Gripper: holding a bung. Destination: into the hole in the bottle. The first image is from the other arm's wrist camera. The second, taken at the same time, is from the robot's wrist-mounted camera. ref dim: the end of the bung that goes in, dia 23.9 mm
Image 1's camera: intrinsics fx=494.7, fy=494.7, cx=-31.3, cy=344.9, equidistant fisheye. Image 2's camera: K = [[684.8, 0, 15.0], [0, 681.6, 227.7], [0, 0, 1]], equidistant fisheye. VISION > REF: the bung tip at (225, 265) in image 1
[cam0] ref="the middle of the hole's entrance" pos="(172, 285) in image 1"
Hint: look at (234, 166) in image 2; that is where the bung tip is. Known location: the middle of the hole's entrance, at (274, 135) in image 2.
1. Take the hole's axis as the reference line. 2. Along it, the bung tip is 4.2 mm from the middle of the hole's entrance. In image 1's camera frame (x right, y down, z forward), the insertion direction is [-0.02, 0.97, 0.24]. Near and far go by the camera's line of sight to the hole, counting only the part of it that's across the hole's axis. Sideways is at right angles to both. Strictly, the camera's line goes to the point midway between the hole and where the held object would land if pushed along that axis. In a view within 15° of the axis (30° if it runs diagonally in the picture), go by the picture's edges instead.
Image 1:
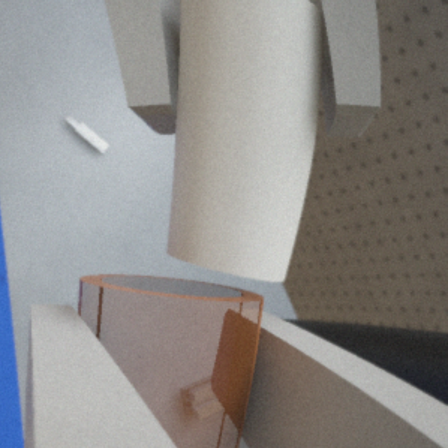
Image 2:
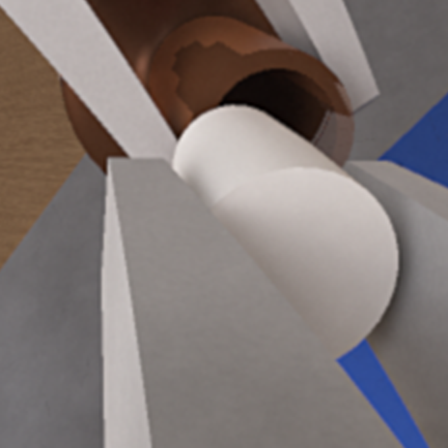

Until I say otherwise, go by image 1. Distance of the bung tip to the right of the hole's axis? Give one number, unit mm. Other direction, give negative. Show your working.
Tip at (225, 265), hole at (172, 285)
Gap along the axis ≈ 4.2 mm
Pushed straight in, it lands at (223, 289)
Its miss has a component of 51.1 px to the right
Scale that way ≈ 5.76 px/mm
Offset = 51.1 / 5.76 = 8.9 mm
=> 8.9
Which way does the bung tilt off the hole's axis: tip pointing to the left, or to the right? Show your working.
Tip at (225, 265)
30 mm back along its center line: (248, 91)
If it were straight, that would be at (229, 92)
The difference has a component of 18.4 px to the right
At about 5.73 px/mm, that's 18.4 / 5.73 = 3.2 mm
Its rear end leans asin(3.2 / 30) = 6° that way, so its tip points to the left
=> left
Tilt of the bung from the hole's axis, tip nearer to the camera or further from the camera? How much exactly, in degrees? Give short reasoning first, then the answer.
Tip at (225, 265)
30 mm back along its center line: (248, 91)
If it were straight, that would be at (229, 92)
The difference has a component of 3.3 px nearer to the camera
At about 1.65 px/mm, that's 3.3 / 1.65 = 2.0 mm
Its rear end leans asin(2.0 / 30) = 4° that way, so its tip points further from the camera
=> further, 4 degrees
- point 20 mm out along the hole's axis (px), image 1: (178, 165)
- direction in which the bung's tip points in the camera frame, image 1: [-0.09, 0.93, 0.35]
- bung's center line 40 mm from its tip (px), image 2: (284, 260)
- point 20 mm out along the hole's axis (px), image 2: (315, 174)
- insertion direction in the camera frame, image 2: [0.04, -0.41, 0.91]
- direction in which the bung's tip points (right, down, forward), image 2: [0.15, -0.36, 0.92]
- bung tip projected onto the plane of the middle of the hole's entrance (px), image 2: (227, 158)
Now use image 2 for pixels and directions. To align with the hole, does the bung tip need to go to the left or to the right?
right
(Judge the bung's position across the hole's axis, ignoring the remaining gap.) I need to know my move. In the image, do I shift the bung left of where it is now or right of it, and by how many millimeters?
Right of it, 8.3 mm
